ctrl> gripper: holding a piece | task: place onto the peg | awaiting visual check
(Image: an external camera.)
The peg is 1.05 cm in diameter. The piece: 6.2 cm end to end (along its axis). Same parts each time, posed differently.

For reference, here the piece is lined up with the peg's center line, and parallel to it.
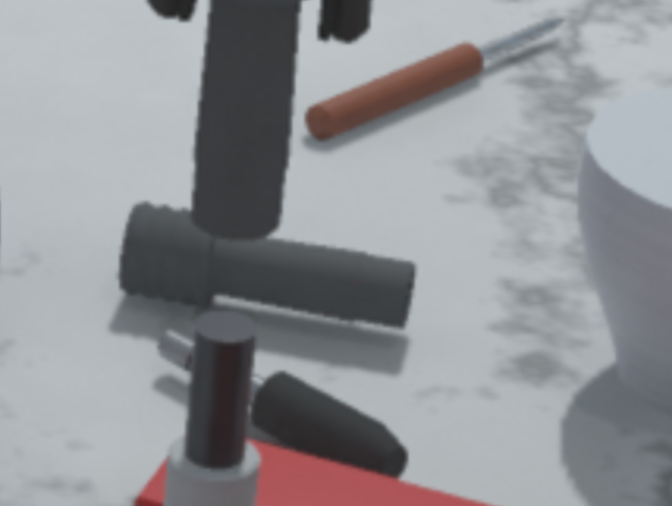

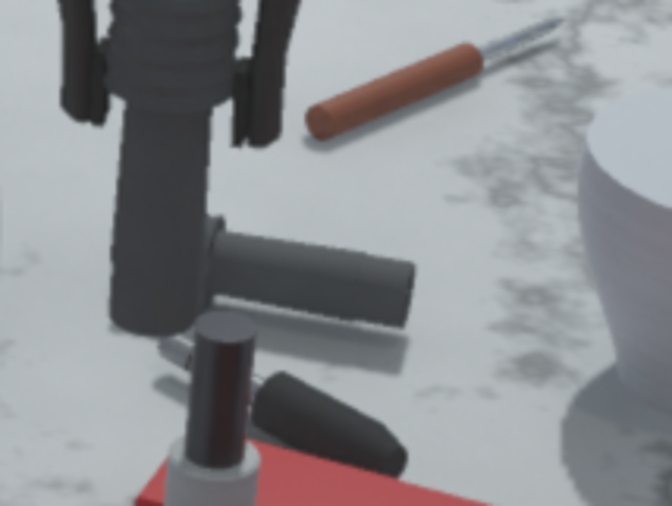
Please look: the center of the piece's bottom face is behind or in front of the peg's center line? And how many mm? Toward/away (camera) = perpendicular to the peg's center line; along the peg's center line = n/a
Behind, 0.8 mm
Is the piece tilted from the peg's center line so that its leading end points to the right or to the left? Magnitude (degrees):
0°
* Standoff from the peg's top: 0.1 mm

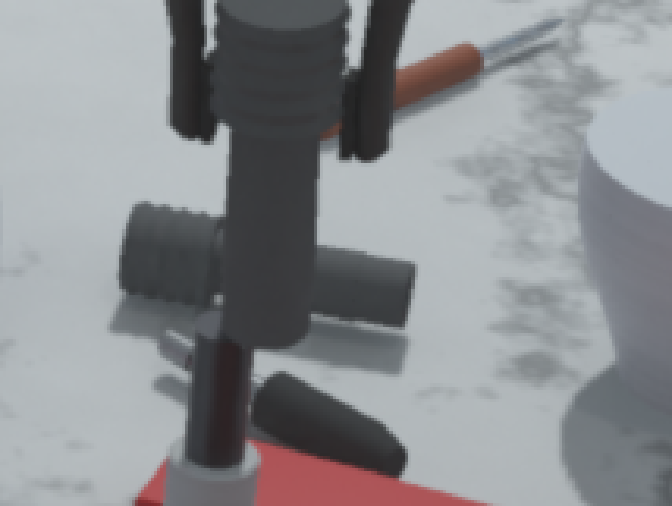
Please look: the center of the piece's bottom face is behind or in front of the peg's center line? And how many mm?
In front, 0.1 mm
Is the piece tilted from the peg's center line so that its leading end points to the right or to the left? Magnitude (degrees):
Right, 2°
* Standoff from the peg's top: 0.9 mm

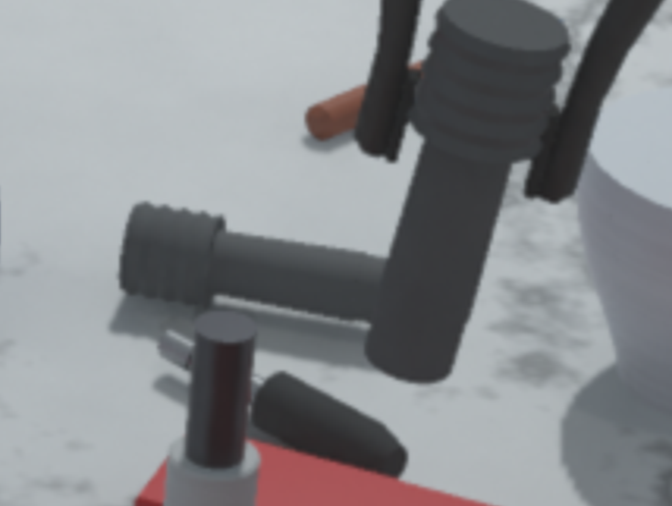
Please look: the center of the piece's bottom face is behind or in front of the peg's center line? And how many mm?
In front, 6.9 mm
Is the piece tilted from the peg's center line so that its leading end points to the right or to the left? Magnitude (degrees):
Left, 8°
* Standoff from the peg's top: 1.4 mm

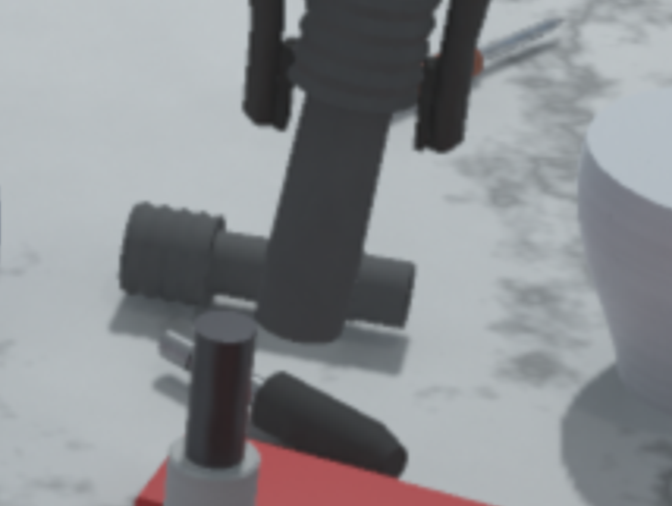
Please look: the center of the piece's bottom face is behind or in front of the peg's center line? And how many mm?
In front, 0.8 mm
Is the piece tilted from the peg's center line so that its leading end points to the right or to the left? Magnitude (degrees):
Left, 6°
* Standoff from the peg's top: 2.2 mm

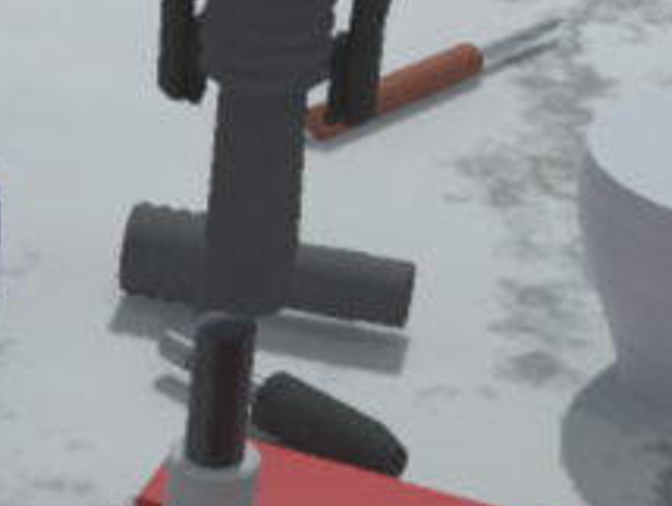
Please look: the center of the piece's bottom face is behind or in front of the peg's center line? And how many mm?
Behind, 1.6 mm
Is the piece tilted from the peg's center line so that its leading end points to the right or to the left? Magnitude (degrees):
Right, 1°
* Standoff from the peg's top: 5.5 mm

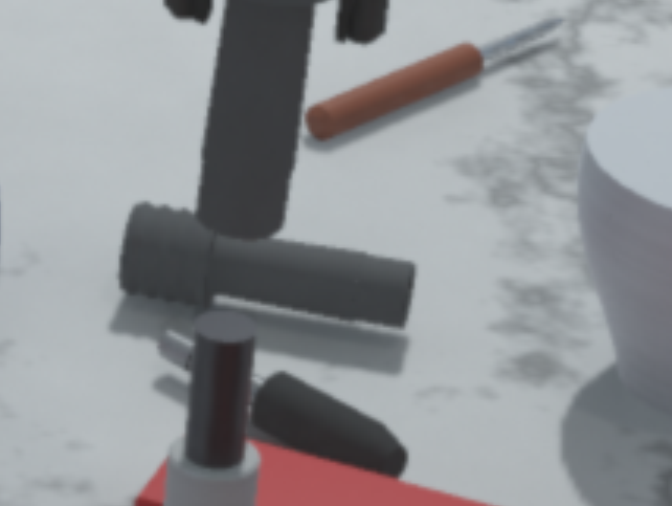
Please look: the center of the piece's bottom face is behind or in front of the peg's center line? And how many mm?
Behind, 4.2 mm
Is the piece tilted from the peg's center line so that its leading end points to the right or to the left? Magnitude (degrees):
Left, 3°
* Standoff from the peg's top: 17.9 mm

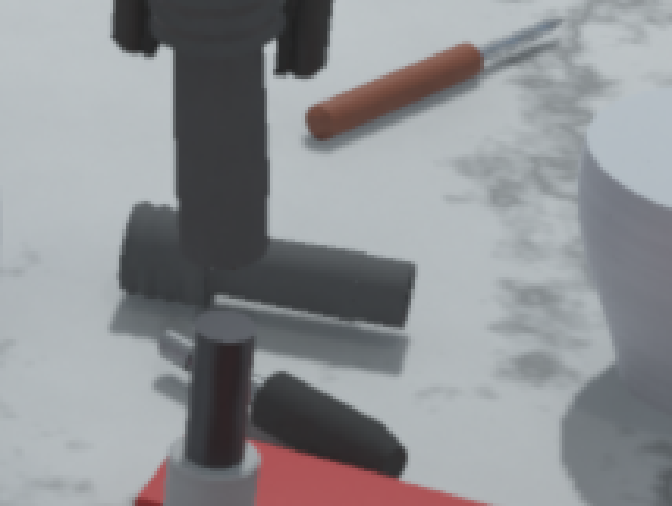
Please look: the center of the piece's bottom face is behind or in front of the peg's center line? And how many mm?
Behind, 0.2 mm
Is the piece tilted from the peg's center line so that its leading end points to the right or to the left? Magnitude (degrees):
Right, 6°
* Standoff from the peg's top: 15.1 mm
